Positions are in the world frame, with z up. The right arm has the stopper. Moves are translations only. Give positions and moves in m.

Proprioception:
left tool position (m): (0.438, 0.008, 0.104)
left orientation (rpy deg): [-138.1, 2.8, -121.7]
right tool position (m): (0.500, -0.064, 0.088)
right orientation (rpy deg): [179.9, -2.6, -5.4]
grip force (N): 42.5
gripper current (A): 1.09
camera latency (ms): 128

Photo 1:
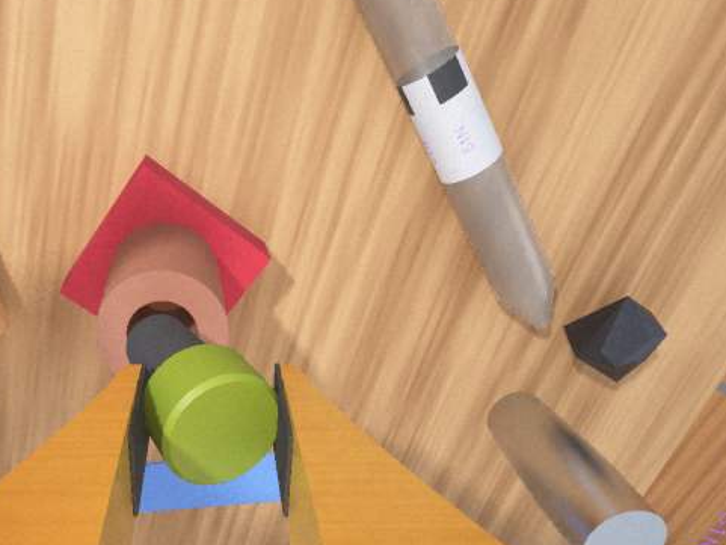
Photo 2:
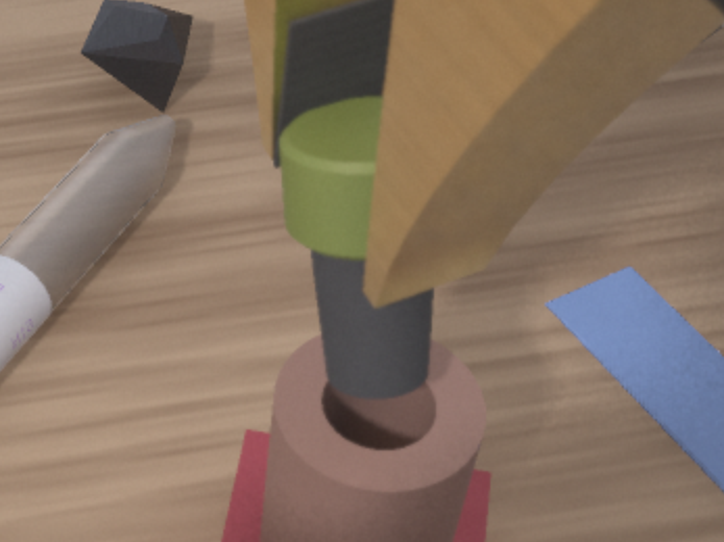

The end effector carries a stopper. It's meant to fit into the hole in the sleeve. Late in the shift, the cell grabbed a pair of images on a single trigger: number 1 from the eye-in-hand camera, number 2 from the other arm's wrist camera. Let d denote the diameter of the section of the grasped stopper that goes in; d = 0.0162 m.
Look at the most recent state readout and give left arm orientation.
[-138.1, 2.8, -121.7]

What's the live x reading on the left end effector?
0.438

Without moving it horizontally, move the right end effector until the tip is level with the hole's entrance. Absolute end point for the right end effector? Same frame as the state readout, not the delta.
(0.500, -0.064, 0.078)
